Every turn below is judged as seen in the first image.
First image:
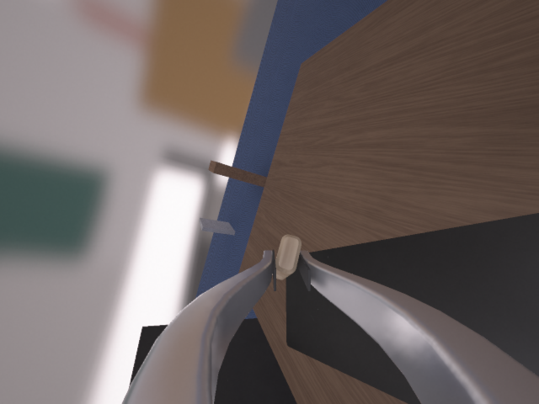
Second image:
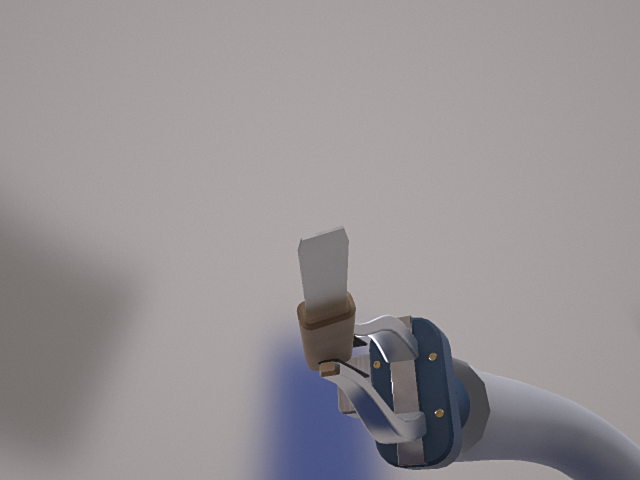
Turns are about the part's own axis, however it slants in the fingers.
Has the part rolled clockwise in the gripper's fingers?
yes

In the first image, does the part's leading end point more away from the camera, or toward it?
away
